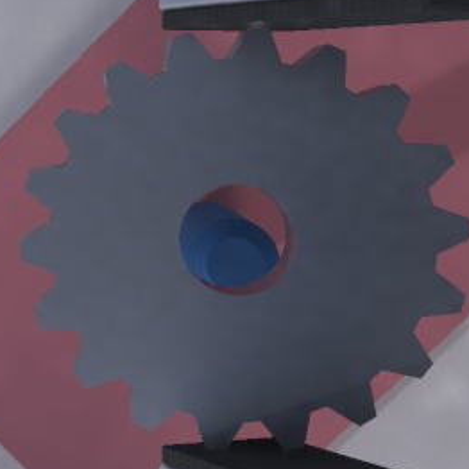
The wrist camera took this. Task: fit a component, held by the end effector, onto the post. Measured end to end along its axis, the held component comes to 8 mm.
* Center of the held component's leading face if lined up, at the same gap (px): (253, 280)
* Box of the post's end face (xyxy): [206, 237, 263, 291]
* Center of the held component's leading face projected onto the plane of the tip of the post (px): (213, 221)
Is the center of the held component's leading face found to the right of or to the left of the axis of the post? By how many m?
Left, 0.0023 m
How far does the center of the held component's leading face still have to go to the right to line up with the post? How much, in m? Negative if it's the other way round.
0.0023
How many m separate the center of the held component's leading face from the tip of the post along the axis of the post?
Hard to tell from nearly end-on: probably 0.0040 to 0.0240 m. A side view would help.
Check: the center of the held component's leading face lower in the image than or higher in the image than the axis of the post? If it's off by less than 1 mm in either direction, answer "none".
Higher
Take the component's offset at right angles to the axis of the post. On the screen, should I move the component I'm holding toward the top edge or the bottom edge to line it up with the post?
bottom
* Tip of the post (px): (234, 264)
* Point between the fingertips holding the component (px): (220, 235)
